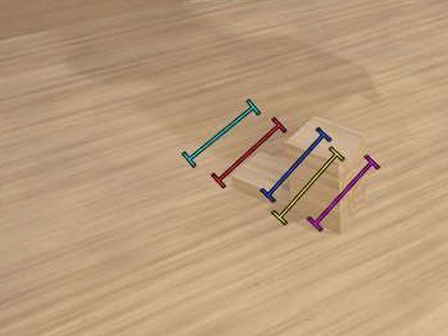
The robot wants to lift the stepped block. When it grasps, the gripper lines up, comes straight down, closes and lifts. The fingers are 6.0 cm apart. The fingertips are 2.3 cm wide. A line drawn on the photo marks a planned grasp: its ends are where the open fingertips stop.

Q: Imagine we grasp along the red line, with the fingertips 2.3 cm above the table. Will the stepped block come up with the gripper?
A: No.
